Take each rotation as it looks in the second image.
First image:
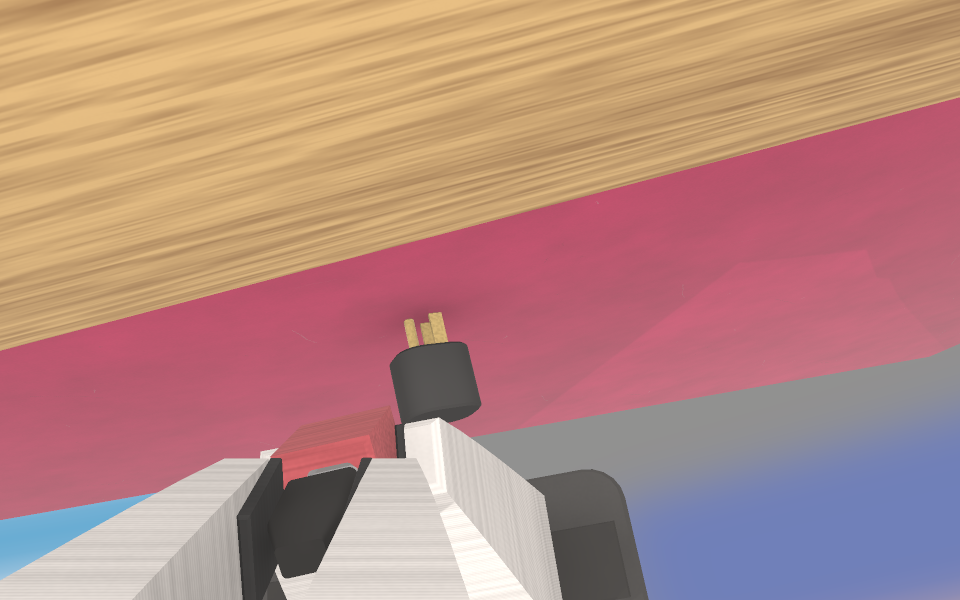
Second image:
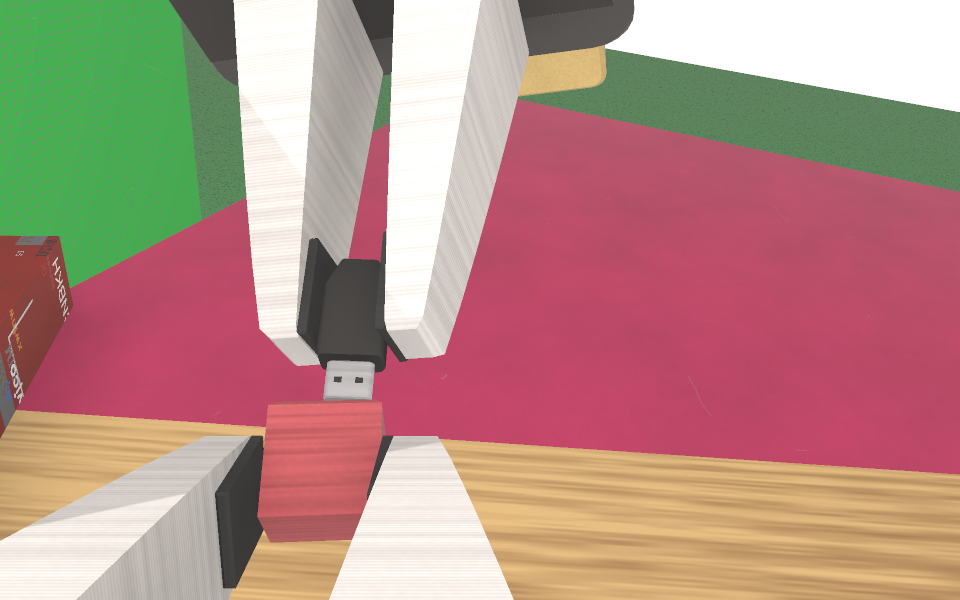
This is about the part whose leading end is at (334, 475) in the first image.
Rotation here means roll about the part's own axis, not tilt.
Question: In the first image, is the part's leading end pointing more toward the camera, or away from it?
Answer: away

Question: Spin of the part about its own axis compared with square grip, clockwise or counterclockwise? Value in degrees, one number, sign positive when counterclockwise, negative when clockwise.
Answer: -14

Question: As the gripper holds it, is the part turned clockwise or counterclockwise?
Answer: clockwise
